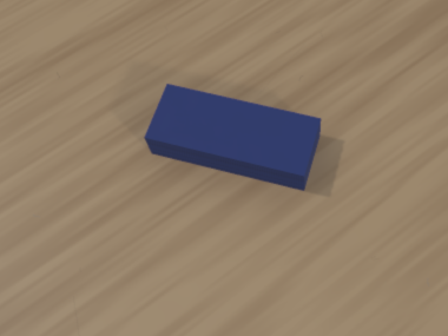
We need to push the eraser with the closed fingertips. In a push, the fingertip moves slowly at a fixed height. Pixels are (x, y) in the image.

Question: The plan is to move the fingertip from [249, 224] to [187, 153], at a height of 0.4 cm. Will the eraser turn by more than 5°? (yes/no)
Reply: yes
